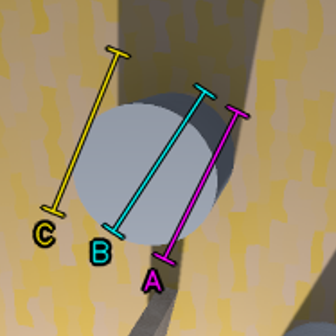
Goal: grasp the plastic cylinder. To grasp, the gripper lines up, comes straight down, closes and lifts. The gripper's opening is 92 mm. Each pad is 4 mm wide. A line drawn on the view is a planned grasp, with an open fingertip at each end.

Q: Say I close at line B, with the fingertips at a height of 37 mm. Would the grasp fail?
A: No.
